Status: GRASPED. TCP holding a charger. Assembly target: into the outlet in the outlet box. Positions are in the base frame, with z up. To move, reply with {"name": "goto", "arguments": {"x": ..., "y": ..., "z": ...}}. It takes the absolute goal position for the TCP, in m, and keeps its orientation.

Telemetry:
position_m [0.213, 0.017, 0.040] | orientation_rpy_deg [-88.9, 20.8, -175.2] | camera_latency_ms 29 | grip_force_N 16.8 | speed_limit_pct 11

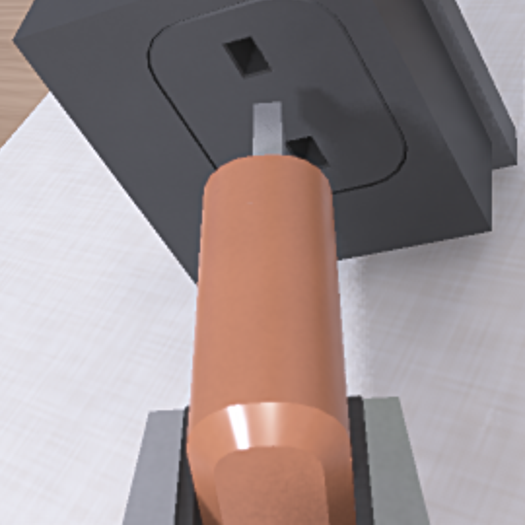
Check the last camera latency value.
29 ms
